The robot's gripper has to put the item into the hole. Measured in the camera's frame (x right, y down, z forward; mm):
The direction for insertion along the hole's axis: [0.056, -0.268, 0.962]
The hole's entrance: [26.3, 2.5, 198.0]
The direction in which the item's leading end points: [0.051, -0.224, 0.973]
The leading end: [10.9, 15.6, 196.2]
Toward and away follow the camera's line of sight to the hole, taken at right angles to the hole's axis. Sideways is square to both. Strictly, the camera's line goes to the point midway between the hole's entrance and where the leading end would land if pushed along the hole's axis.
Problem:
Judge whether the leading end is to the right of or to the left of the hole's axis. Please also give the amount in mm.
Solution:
16.6 mm left
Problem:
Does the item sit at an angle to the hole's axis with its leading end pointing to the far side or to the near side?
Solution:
far side
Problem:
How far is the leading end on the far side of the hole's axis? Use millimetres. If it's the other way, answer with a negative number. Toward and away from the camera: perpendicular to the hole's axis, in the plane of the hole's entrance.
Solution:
10.1
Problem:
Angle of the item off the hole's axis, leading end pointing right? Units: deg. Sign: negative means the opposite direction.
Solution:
-1
